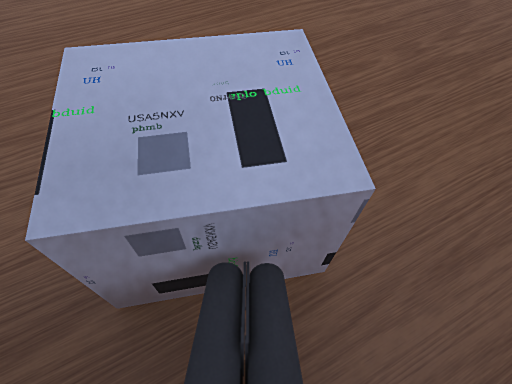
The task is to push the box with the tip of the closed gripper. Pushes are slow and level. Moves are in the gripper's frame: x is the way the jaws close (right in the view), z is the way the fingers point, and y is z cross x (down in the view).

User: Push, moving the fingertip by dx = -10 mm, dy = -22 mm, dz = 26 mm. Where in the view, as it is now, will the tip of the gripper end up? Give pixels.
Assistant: (224, 209)

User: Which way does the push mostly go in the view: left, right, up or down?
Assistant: up

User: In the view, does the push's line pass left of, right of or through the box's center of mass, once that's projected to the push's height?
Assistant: Through it

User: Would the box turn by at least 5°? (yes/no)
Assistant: no

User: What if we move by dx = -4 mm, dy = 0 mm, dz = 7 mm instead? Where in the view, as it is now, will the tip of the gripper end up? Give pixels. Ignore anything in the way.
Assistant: (236, 274)

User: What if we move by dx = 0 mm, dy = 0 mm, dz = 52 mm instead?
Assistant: (247, 230)

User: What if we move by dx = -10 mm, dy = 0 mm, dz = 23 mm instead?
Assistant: (224, 256)

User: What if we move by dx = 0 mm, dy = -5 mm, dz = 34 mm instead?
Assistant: (247, 235)
